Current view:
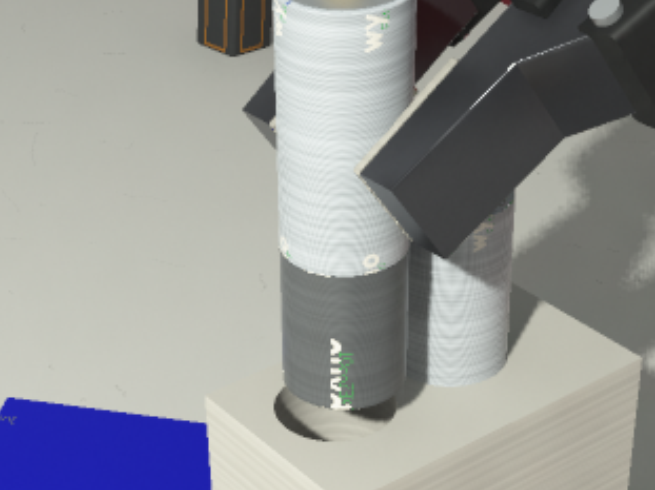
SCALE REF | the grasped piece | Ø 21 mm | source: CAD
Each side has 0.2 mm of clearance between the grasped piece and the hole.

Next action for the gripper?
Shift the grasped piece 0.2 cm left and 0.2 cm away from the camera. Then slide it straight in.
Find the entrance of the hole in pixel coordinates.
(335, 405)
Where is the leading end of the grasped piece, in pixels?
(344, 374)
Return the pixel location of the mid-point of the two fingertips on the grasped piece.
(340, 182)
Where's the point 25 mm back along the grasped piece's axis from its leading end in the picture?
(344, 248)
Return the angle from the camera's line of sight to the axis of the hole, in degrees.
54.5
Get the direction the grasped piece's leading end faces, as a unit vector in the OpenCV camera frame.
[0.05, 0.80, 0.59]
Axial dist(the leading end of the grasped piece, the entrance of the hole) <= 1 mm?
no
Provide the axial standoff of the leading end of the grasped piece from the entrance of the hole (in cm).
0.8
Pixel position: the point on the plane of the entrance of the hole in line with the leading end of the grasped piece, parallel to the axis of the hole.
(344, 412)
